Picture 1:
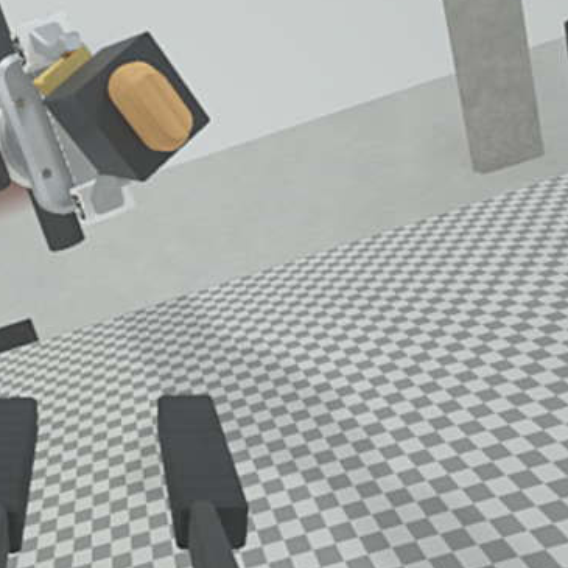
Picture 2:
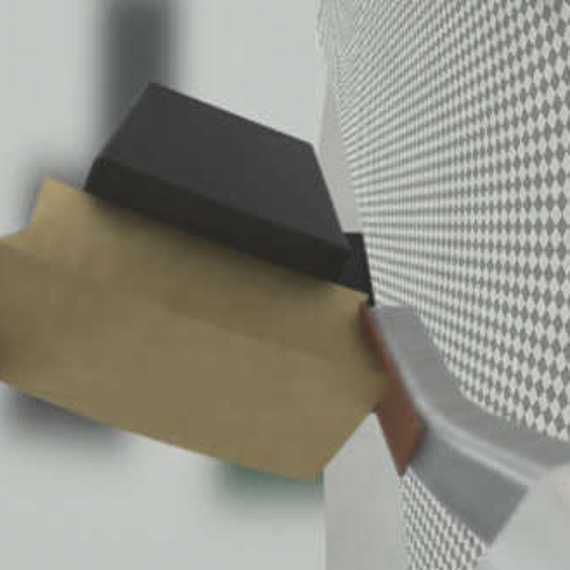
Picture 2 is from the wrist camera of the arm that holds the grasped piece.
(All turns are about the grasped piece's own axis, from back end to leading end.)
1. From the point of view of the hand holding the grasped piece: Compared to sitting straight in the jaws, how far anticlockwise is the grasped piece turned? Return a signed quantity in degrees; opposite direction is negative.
-20.4
